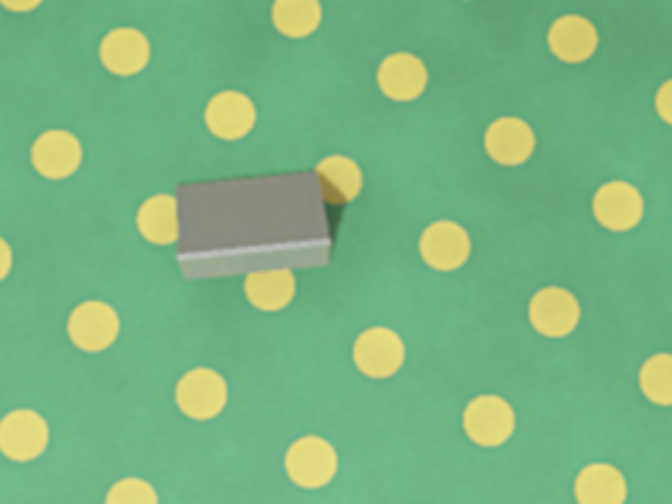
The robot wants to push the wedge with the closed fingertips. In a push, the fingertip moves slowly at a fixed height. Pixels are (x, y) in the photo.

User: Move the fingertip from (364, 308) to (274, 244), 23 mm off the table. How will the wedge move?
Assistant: It slides, and turns counterclockwise by about 20° (seen from above).
